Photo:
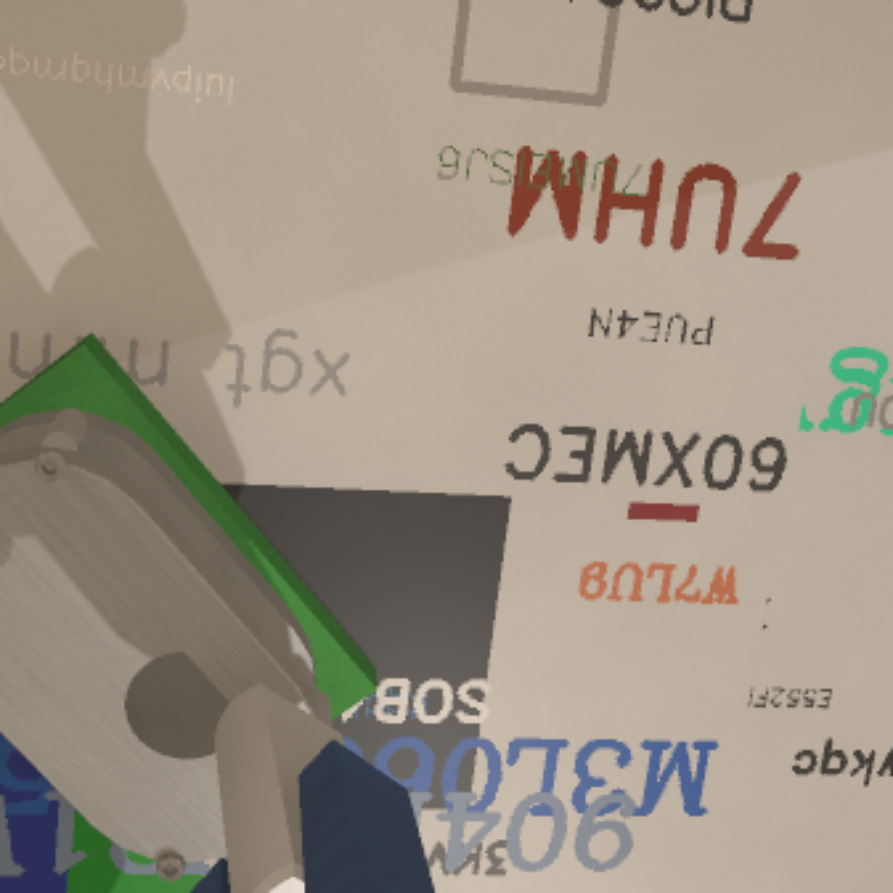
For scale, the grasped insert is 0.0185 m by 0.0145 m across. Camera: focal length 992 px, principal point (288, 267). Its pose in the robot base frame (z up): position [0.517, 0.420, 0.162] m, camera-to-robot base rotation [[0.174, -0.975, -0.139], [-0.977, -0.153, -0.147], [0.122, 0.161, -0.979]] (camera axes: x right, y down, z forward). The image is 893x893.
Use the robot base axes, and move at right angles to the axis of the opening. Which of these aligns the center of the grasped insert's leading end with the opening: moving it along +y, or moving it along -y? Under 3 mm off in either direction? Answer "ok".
+y

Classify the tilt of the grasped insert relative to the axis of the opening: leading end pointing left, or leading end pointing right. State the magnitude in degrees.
left, 7 degrees

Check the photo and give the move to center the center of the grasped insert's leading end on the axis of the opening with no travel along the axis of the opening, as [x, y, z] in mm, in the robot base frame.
[-3.2, 13.2, -1.3]

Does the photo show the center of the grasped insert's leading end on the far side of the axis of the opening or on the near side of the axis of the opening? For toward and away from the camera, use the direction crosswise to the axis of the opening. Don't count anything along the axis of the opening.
near side

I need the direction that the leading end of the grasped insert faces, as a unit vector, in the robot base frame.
[0.06, 0.04, -1.00]

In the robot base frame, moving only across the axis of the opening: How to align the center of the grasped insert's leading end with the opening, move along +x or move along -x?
-x

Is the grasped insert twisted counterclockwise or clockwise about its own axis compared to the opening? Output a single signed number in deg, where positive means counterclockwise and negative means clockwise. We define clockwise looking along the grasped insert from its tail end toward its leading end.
14

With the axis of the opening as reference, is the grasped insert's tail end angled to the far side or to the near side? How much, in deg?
near side, 1 degree
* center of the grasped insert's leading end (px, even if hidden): (277, 731)
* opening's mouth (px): (186, 705)
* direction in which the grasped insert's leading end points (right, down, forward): [-0.15, -0.23, 0.96]
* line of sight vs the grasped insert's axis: 39 degrees
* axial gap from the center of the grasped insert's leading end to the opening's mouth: 7.1 mm
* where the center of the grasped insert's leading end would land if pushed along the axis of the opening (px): (277, 699)
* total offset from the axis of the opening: 13.7 mm
